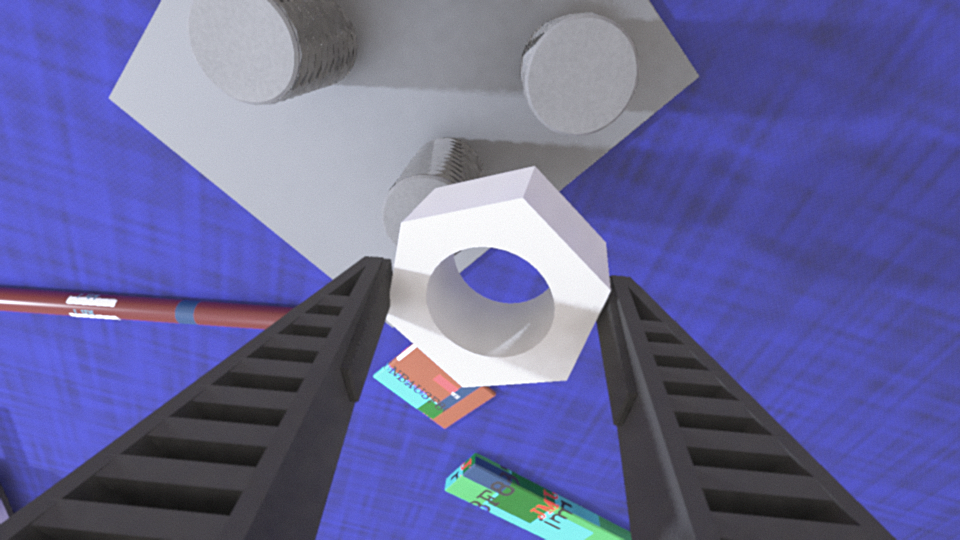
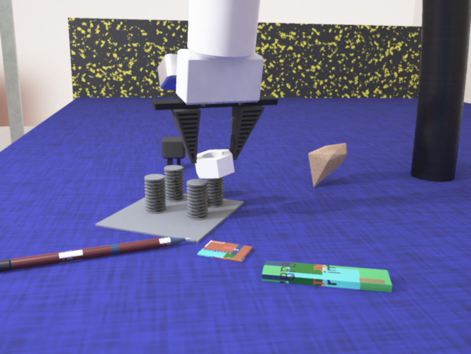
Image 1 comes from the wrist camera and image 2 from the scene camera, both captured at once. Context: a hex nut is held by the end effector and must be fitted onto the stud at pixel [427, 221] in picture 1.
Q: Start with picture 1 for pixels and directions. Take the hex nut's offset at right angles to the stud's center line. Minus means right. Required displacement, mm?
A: 17 mm
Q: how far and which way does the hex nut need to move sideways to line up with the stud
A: 17 mm left
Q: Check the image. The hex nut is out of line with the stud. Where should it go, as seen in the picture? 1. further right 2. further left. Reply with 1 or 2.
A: 2
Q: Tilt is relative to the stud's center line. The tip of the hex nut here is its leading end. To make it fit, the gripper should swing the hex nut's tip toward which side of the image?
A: Left
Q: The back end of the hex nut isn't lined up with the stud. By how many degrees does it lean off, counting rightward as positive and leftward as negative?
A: -9°
